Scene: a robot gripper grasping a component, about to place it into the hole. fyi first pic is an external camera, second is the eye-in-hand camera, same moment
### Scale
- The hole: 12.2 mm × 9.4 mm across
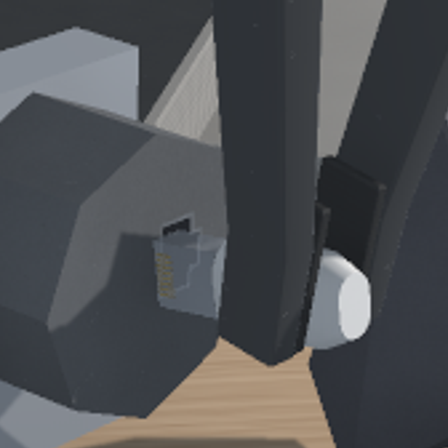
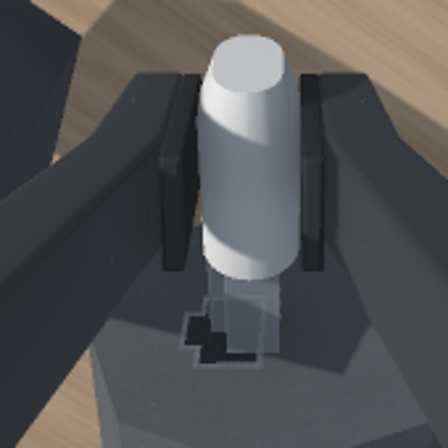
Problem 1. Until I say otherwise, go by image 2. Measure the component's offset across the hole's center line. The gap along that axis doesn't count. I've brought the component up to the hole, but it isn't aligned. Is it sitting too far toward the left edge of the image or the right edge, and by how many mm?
The right edge, 3.1 mm
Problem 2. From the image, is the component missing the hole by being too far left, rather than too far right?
No
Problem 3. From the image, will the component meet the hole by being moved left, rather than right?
Yes
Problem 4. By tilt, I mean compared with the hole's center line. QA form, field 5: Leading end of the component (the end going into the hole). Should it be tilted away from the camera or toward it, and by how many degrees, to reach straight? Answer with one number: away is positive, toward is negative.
-9°
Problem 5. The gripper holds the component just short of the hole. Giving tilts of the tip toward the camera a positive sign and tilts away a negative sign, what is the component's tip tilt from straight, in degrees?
-9°
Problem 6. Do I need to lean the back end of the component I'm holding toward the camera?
No.
